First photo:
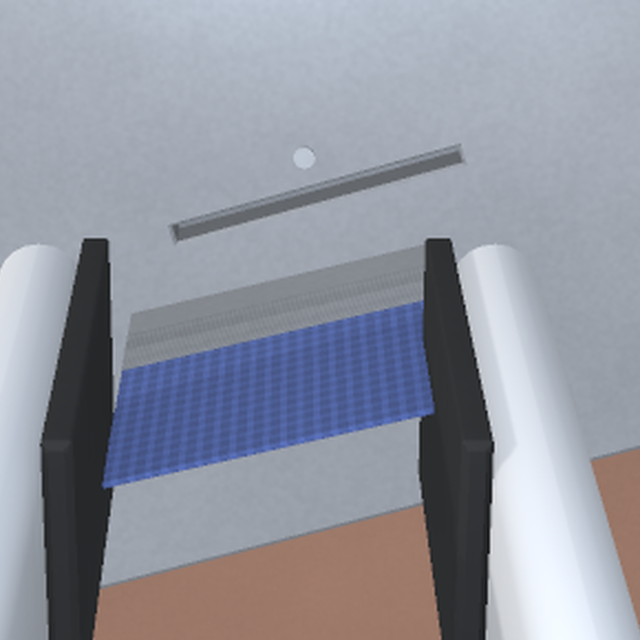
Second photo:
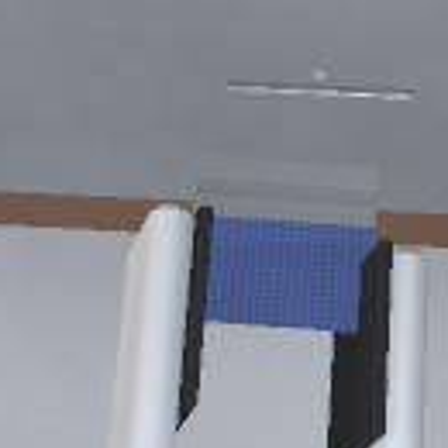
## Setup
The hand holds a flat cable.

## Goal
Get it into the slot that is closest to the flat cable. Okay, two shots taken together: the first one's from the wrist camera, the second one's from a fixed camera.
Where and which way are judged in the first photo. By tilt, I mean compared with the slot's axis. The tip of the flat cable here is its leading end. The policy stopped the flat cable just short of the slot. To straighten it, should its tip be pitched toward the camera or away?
Its tip should be pitched away from the camera.
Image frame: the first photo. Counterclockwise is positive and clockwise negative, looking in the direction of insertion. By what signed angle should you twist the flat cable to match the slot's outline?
+2°
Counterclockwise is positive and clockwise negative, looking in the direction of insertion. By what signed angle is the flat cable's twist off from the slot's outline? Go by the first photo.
-2°
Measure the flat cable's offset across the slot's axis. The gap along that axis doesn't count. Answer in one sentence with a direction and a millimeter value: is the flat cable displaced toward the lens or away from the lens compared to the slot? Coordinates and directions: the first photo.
It is displaced 4.1 mm away from the lens.
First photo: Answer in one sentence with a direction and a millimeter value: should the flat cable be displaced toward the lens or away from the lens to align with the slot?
It should be displaced 4.1 mm toward the lens.
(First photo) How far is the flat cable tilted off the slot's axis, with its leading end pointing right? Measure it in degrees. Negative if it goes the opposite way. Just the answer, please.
-1
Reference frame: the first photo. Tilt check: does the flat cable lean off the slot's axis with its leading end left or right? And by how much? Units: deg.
Left, 1°
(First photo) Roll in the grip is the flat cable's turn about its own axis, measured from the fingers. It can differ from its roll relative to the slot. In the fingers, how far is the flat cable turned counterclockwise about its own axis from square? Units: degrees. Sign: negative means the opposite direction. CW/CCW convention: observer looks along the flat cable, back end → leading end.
15
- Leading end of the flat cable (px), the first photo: [281, 282]
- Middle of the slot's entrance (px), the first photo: [316, 195]
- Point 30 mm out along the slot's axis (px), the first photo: [315, 322]
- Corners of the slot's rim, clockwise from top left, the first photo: [171, 227], [458, 147], [463, 163], [176, 242]
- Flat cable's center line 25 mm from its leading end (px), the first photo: [278, 431]
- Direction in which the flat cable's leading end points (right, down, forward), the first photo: [0.02, -0.30, 0.95]
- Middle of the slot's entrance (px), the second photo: [320, 89]
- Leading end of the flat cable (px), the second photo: [288, 163]
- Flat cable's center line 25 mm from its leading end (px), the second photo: [277, 313]
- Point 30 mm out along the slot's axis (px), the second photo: [309, 258]
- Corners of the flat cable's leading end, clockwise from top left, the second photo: [201, 155], [376, 168], [375, 171], [201, 157]
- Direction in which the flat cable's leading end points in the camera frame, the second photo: [0.06, -0.92, 0.39]
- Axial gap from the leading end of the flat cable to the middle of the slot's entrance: 11.7 mm
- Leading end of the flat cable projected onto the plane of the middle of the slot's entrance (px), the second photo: [293, 100]
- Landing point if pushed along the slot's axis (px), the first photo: [283, 236]
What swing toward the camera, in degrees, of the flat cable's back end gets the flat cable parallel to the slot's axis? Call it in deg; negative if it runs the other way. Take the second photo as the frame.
4
